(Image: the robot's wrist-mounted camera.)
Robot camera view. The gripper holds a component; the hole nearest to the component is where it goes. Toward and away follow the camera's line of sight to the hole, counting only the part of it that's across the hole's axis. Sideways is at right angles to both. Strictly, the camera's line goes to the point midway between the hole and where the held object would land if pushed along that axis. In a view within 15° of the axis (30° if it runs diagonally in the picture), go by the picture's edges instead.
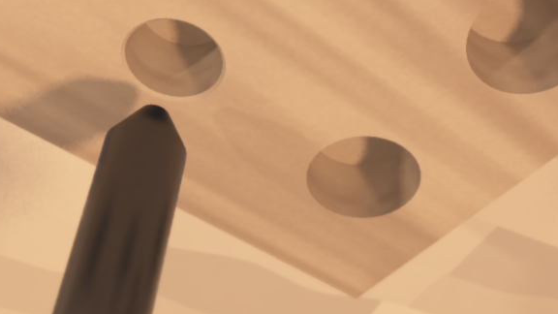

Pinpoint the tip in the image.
(154, 115)
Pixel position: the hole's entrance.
(173, 61)
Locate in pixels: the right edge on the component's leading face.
(169, 119)
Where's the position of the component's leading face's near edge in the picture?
(156, 105)
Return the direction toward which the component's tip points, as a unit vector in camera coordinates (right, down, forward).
[0.00, -0.79, 0.62]
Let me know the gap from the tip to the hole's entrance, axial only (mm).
7 mm
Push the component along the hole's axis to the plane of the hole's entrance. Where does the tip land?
(162, 77)
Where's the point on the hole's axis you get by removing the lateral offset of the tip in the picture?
(166, 99)
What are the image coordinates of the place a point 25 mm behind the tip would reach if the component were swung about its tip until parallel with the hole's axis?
(120, 280)
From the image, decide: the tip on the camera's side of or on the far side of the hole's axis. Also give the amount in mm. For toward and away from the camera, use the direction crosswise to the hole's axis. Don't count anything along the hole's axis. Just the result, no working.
far side, 3 mm
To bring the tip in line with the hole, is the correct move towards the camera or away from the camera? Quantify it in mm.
towards, 3 mm
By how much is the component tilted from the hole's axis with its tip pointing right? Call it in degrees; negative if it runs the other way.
2
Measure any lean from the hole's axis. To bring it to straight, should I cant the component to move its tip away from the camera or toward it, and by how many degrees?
Tip away from the camera, 5°
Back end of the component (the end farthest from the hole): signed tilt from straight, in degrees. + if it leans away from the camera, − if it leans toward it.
5°
